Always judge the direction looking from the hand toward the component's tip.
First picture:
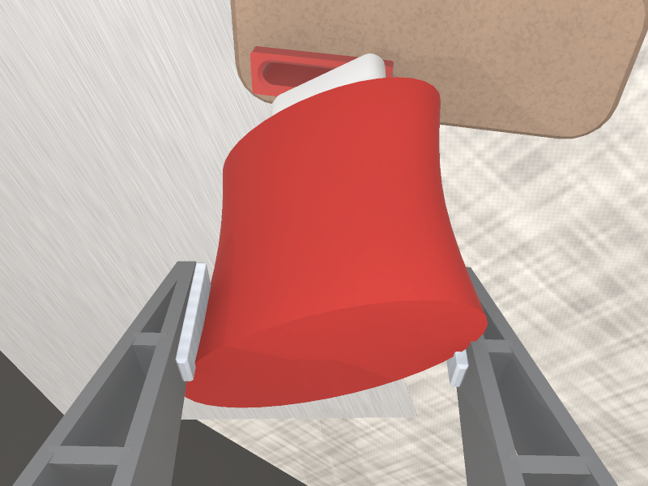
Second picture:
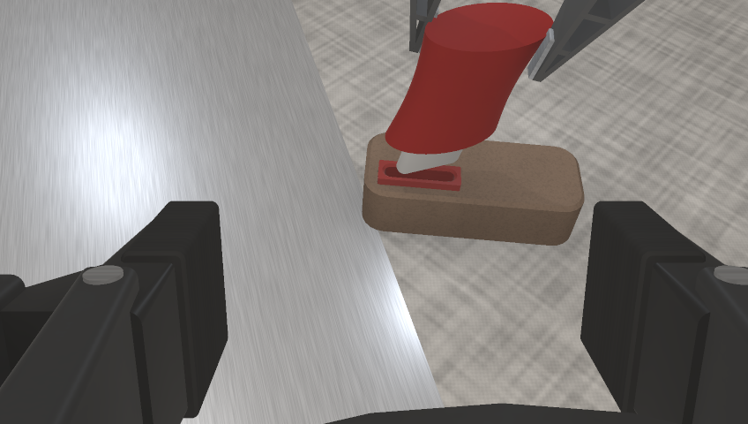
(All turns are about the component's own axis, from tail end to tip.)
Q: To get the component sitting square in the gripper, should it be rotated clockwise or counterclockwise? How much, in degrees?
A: clockwise, 29.1°
